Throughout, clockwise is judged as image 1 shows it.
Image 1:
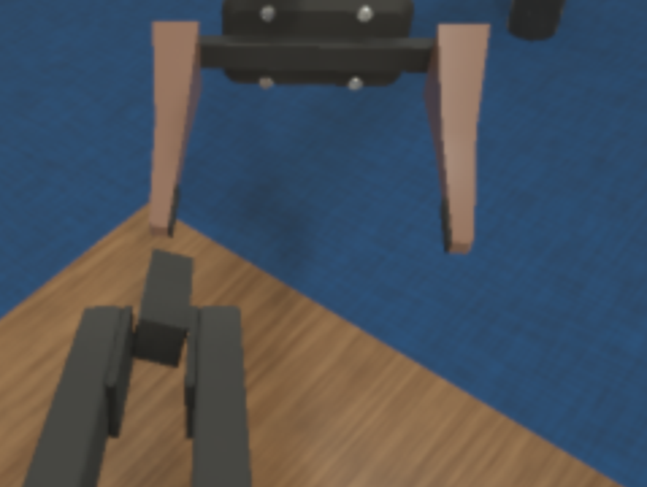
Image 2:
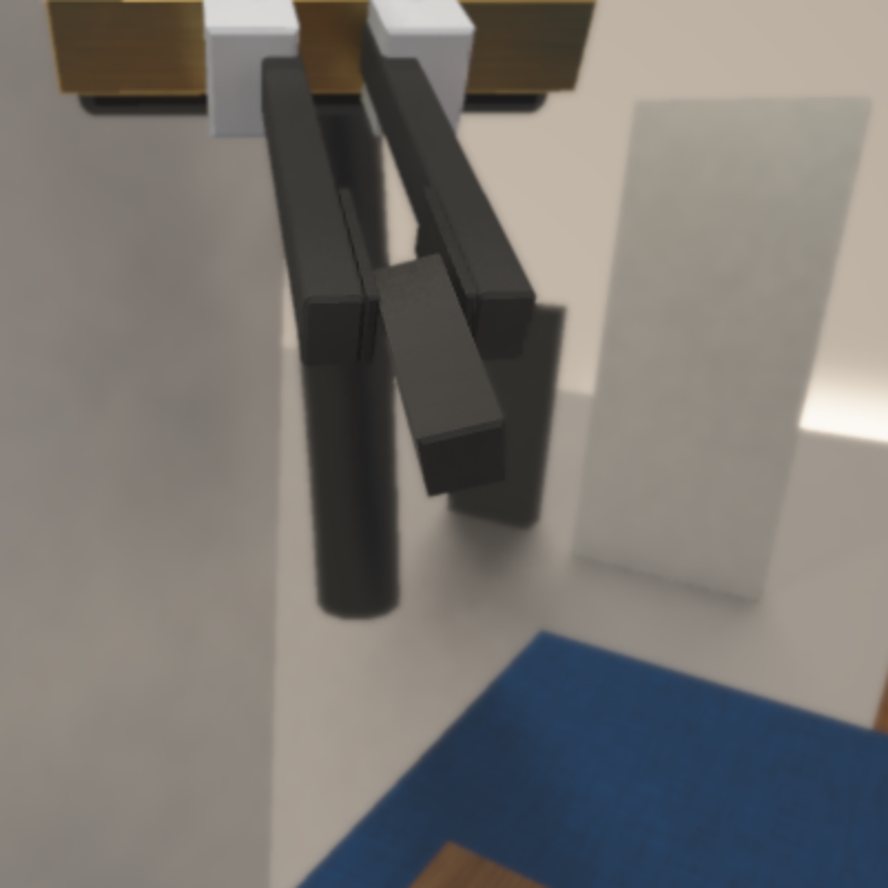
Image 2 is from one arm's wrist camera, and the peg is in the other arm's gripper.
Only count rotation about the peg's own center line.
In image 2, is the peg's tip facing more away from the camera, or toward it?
Toward
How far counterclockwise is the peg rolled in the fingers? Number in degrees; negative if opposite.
-14.9
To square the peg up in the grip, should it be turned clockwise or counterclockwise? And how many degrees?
Counterclockwise, 14.9°
